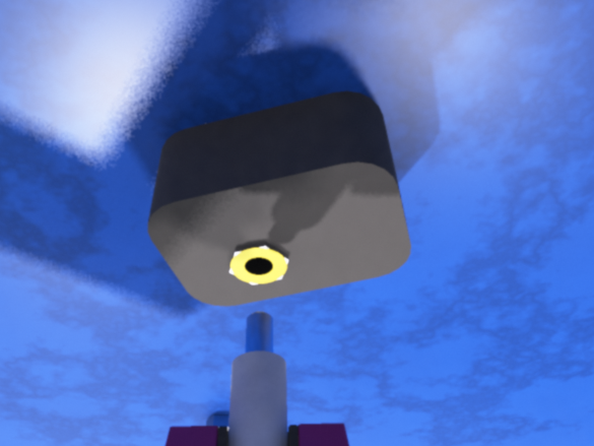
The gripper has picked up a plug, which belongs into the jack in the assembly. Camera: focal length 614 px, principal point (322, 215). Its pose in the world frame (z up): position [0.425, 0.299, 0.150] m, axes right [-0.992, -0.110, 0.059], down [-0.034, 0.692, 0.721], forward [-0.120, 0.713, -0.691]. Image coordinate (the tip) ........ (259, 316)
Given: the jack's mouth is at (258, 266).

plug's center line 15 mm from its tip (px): (258, 384)
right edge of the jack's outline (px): (273, 266)
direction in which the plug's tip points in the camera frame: [-0.06, -0.74, 0.67]
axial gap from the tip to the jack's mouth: 0.0121 m
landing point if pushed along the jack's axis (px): (260, 270)
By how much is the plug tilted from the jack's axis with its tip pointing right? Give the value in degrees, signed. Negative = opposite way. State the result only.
0
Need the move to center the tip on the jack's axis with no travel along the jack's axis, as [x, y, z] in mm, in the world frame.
[0.4, -1.4, 0.0]
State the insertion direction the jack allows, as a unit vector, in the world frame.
[0.00, 0.00, -1.00]
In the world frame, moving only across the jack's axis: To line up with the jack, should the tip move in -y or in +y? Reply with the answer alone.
-y
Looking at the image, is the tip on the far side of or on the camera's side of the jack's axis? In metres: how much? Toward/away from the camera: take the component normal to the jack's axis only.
0.0014 m to the far side
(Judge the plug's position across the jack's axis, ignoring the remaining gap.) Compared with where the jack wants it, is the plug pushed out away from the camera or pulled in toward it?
Pushed out
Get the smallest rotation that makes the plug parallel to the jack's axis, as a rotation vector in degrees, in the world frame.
[1, 0, 0]
